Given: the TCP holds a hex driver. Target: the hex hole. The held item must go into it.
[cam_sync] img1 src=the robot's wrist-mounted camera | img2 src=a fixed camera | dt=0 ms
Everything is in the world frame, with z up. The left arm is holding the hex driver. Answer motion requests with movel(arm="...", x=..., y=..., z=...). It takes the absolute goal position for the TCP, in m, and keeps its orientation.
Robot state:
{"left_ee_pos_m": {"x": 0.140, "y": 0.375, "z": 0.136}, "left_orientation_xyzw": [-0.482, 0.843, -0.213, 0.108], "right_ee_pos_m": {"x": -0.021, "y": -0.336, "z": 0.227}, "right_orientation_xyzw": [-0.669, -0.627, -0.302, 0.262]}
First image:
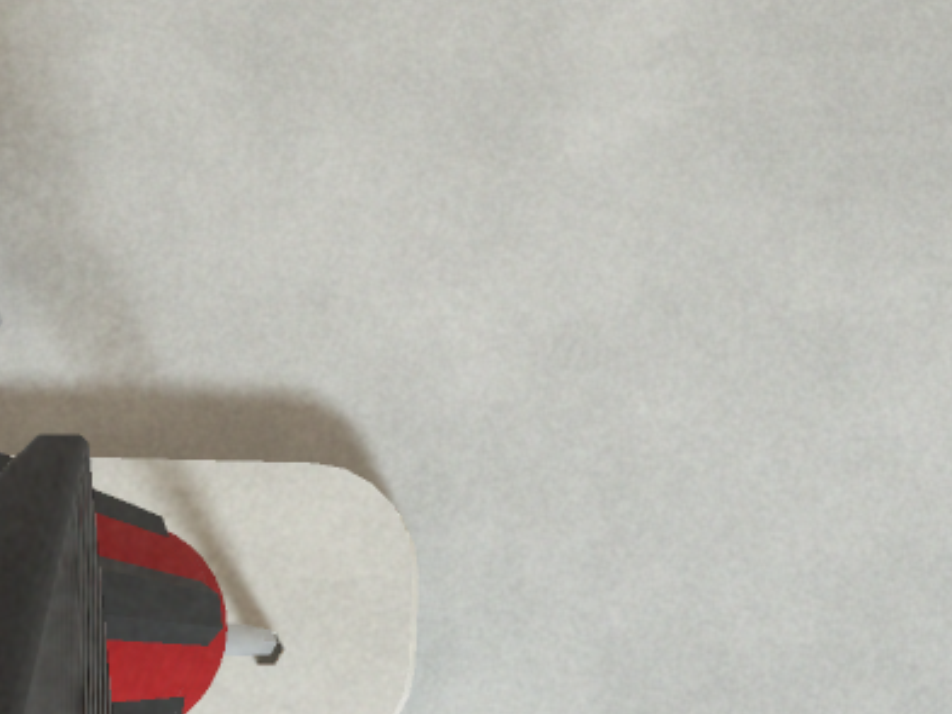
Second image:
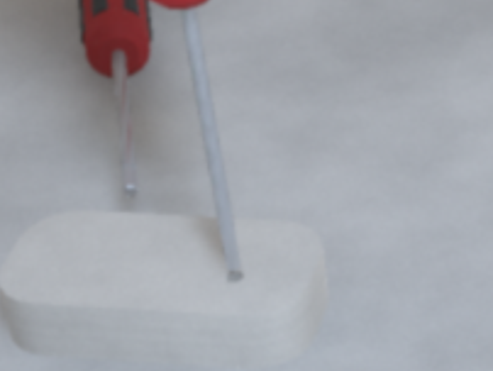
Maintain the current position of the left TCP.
movel(arm="left", x=0.140, y=0.375, z=0.136)

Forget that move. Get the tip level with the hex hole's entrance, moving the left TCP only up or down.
movel(arm="left", x=0.140, y=0.375, z=0.134)
